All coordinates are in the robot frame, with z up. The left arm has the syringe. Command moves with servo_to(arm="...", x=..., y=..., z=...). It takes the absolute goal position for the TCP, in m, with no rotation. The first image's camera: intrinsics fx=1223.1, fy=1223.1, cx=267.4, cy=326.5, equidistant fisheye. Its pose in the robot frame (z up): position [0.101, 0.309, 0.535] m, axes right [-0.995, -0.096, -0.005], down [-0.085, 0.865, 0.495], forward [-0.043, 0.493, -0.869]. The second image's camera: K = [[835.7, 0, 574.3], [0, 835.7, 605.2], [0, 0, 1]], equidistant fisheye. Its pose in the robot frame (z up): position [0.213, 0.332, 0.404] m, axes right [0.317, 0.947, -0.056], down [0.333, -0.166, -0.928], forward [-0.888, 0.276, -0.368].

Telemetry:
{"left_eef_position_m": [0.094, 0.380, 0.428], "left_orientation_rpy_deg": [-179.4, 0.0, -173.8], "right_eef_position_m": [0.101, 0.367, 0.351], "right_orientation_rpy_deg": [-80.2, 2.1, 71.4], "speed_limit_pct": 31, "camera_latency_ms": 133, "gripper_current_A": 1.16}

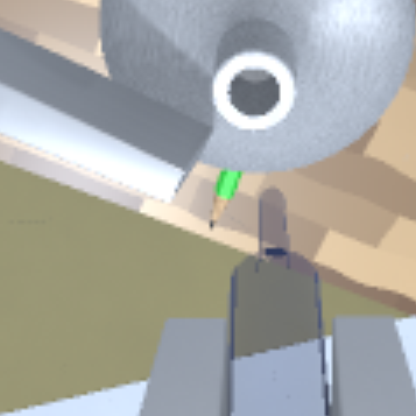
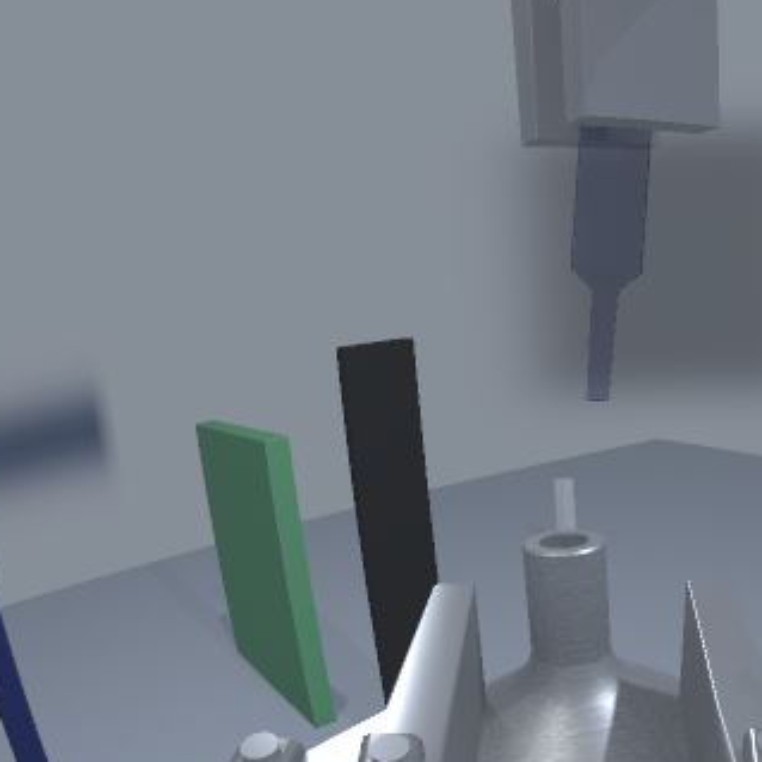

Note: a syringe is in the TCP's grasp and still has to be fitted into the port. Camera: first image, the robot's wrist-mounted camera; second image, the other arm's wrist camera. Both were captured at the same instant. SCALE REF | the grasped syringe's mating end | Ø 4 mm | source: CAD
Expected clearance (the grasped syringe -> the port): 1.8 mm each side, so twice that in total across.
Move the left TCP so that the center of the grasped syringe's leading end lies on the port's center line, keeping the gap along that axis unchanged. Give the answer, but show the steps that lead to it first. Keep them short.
Now at [0.094, 0.380, 0.428]
Move by [0.003, -0.008, 0.000]
x: 0.094 + 0.003 = 0.097
y: 0.380 - 0.008 = 0.372
z: 0.428 + 0.000 = 0.428
Final answer: servo_to(arm="left", x=0.097, y=0.372, z=0.428)

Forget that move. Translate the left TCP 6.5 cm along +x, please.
servo_to(arm="left", x=0.159, y=0.380, z=0.428)
